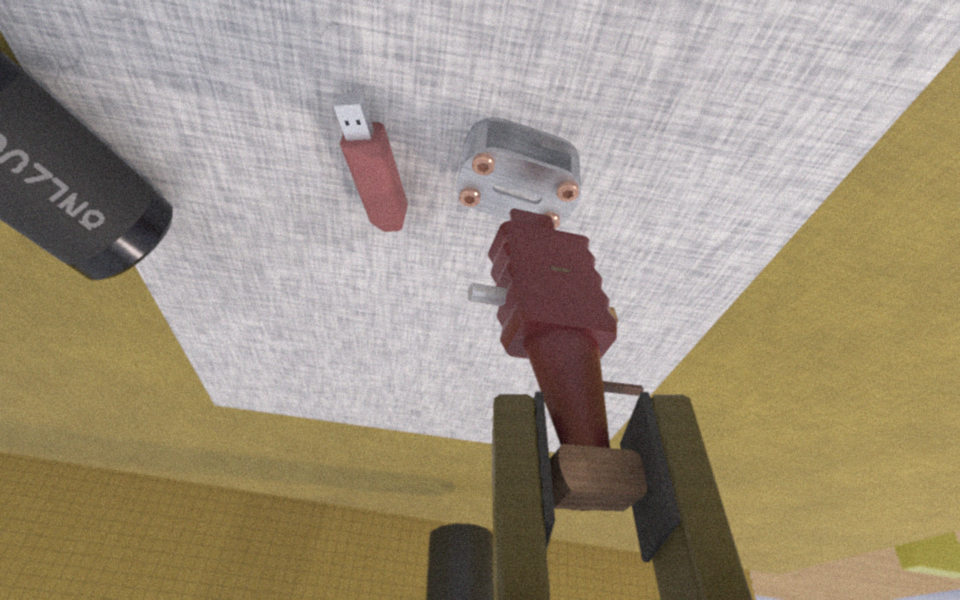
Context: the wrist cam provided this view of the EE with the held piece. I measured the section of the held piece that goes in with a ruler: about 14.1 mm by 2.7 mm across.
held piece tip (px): (530, 215)
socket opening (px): (517, 193)
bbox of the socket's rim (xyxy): [493, 182, 542, 204]
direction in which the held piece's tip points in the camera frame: [-0.09, -0.73, 0.67]
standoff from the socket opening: 7.9 mm
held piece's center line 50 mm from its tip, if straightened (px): (525, 355)
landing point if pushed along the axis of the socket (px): (531, 197)
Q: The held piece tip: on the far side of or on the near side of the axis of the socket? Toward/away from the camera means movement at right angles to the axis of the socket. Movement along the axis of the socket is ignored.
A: far side
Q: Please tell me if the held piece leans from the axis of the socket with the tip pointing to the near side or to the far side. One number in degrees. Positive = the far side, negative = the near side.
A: 4.9
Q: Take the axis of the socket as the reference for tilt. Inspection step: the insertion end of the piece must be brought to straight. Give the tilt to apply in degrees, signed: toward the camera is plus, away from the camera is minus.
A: 4.9°
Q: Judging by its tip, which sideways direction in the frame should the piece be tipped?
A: Right
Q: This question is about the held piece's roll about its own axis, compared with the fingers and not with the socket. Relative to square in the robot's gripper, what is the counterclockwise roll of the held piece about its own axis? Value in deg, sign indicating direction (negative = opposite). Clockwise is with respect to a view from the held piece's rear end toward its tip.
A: -18.0
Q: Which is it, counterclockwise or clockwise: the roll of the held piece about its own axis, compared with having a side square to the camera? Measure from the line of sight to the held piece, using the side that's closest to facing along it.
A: clockwise
